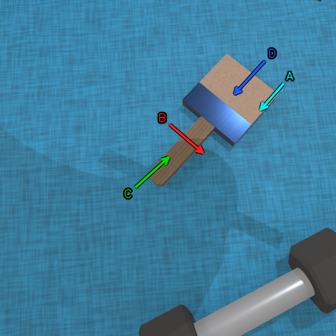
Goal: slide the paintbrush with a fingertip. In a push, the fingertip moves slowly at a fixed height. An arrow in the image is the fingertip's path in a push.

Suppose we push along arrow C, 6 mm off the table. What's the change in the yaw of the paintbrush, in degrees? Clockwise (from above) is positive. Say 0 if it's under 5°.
0
